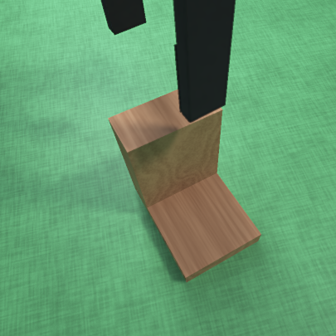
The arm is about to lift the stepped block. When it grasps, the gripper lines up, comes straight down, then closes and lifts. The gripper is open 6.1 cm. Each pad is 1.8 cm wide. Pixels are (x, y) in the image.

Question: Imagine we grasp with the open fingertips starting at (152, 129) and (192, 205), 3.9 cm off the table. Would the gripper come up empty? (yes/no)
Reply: no
